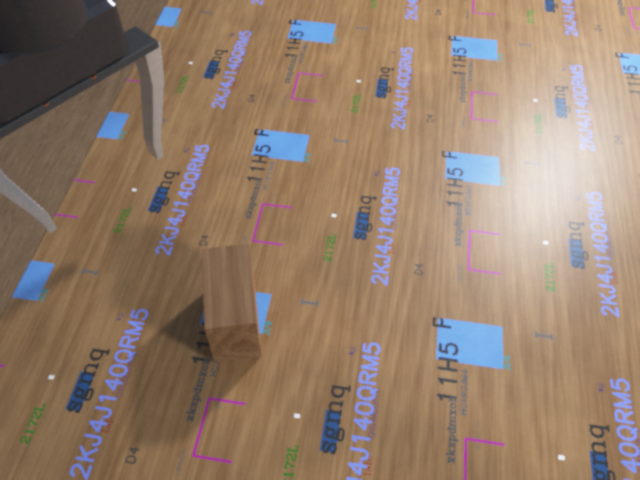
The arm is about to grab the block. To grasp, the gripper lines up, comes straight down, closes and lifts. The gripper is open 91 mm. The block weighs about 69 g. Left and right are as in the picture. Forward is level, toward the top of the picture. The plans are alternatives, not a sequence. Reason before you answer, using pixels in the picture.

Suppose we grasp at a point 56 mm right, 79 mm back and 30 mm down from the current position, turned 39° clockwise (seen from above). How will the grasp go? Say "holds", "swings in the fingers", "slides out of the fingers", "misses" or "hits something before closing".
Open fingertips: (106, 307) and (235, 292)
Their height above the table: 34 mm
Way in: a finger hits the block at (241, 286).
Answer: hits something before closing

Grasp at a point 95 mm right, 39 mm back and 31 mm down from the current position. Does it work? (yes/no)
Open fingertips: (185, 294) and (274, 220)
Their height above the table: 33 mm
Way in: clear.
The fingers overlap it by 19 mm from their tips.
They only catch its edge, so the first finger pushes it aside.
Answer: no

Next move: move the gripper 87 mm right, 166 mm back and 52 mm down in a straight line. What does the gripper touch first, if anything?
Path of the gripper's tip: (104, 188) to (207, 432)
Height above the table: 64 mm to 12 mm
After 90 mm, a finger hits the block at (201, 249).
Answer: The block

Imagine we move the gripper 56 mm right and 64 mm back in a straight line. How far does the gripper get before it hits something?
Path of the gripper's tip: (104, 188) to (167, 260)
Height above the table: 64 mm to 64 mm
Nothing is in the way.
Answer: All the way

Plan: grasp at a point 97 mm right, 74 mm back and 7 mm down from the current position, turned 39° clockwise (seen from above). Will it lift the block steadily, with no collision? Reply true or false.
Open fingertips: (160, 284) and (292, 269)
Their height above the table: 57 mm
Way in: clear.
Between the pads: nothing. They close 5 mm short of it.
Answer: false

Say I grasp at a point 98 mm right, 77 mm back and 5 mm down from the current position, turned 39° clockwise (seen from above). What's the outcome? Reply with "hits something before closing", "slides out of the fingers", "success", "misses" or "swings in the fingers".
Open fingertips: (160, 288) and (293, 272)
Their height above the table: 59 mm
Way in: clear.
Between the pads: nothing. They close 7 mm short of it.
Answer: misses
